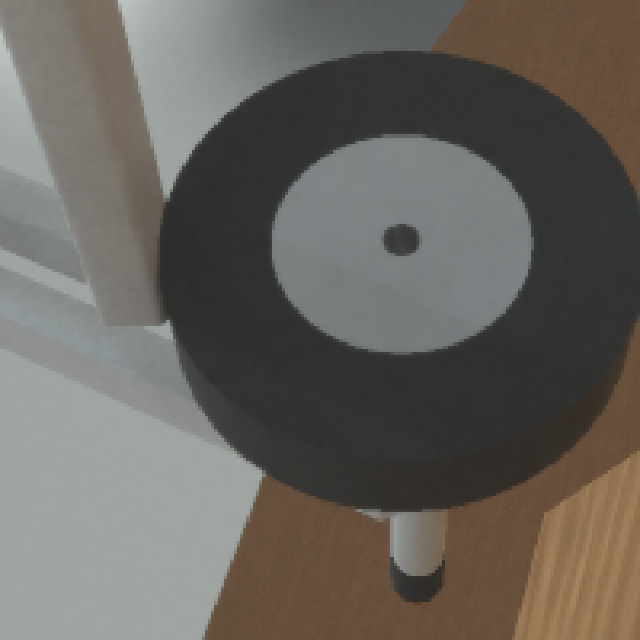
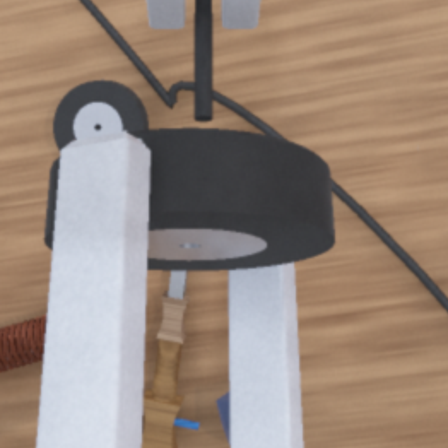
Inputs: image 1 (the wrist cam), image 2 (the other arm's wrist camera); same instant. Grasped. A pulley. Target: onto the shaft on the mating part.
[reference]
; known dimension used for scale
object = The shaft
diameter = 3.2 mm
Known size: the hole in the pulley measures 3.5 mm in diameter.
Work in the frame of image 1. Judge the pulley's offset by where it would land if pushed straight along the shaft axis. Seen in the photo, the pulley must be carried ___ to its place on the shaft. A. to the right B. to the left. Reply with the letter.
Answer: A

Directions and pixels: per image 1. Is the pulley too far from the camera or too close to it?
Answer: Too close to the camera, by 1.1 mm.

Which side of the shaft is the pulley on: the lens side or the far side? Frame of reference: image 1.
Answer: the lens side
